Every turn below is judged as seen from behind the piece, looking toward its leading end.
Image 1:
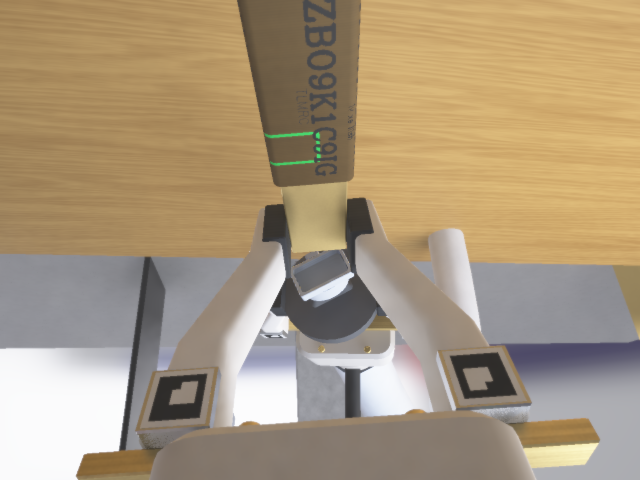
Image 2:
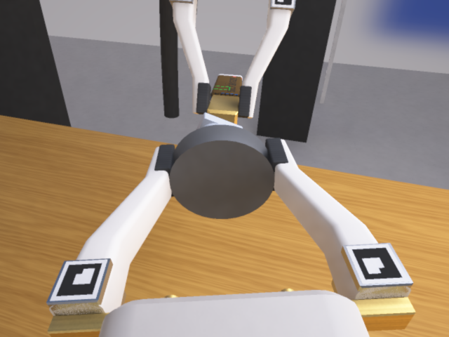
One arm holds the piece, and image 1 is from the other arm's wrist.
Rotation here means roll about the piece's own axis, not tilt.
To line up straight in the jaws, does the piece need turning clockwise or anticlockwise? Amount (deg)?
anticlockwise, 27°

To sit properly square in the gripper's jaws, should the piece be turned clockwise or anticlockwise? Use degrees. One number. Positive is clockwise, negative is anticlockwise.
-27
